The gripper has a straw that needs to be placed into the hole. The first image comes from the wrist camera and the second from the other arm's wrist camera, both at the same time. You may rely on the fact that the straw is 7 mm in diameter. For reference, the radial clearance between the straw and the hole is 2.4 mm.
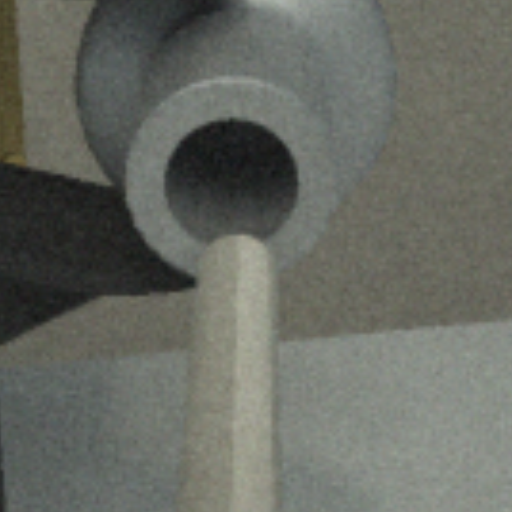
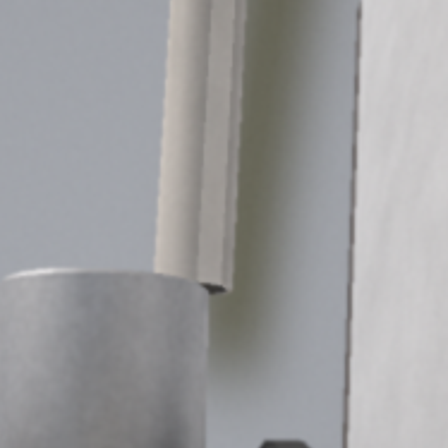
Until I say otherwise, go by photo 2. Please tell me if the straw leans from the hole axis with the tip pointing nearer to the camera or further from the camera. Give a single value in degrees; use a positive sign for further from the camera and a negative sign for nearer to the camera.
0
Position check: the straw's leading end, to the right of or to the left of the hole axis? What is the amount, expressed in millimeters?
right, 8 mm
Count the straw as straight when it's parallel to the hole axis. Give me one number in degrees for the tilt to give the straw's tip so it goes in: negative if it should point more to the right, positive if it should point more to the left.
-2°
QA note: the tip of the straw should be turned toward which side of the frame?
Right
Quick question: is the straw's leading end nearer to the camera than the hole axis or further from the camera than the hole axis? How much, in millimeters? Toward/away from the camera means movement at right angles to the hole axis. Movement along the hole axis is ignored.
further, 1 mm
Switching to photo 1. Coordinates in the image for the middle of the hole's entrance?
(231,184)
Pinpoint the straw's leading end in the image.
(236,272)
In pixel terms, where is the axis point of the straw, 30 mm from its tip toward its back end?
(232,427)
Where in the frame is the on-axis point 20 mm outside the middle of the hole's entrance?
(228,262)
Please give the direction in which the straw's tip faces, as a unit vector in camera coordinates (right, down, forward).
[0.04, -0.48, 0.88]
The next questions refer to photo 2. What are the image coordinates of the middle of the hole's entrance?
(103,287)
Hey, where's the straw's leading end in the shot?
(192,288)
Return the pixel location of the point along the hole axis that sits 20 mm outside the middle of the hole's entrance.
(111,73)
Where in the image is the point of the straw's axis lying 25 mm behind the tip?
(206,25)
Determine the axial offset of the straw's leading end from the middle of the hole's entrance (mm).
0 mm
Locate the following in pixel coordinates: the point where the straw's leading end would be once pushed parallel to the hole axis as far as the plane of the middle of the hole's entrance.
(192,291)
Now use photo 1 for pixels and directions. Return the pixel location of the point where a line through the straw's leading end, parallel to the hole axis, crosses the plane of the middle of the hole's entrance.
(236,271)
